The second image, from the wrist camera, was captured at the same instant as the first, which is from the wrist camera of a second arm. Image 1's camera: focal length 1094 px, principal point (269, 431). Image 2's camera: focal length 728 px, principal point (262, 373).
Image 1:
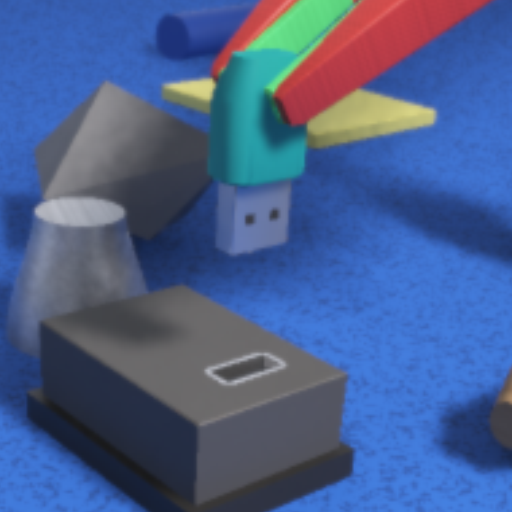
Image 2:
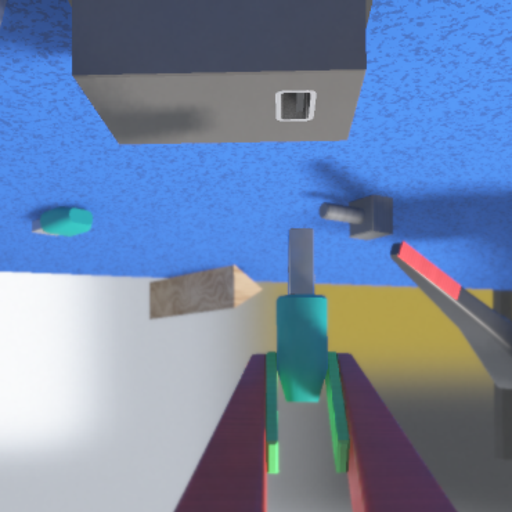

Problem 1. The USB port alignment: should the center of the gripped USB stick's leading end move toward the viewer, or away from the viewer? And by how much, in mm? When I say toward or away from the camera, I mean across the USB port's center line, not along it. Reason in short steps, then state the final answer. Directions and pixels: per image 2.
Image 2: tip at (300, 234), USB port at (295, 106)
Image 1: tip at (251, 245), USB port at (246, 368)
Let g be the gap along the axis, d the offset away from image 2's camera, and s the offset to the right in image 2
s ≈ 0.7 mm
In image 2 it looks 22.5 mm out along the axis: 0.93 g + 0.36 d = 22.5
In image 1 it looks -0.6 mm across the axis (right is positive): -0.72 d + 0.69 s = -0.6
Solving: g = 23.6 mm, d = 1.5 mm
Answer: Toward, 1.5 mm
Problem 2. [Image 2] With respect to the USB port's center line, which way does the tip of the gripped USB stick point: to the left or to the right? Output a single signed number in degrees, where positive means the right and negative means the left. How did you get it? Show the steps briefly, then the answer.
Tip at (300, 234)
30 mm back along its center line: (301, 396)
If it were straight, that would be at (301, 396)
The difference has a component of 0.0 px to the right
At about 5.41 px/mm, that's 0.0 / 5.41 = 0.0 mm
Its rear end leans asin(0.0 / 30) = 0° that way
Answer: 0
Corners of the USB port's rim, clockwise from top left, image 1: (209, 371), (263, 354), (282, 365), (228, 383)
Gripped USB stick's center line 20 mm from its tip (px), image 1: (259, 125)
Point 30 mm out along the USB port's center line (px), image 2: (296, 268)
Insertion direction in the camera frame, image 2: [-0.01, -1.00, 0.02]
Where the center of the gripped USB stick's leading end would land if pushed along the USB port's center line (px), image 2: (298, 109)
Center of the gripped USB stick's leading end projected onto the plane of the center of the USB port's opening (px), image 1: (242, 371)
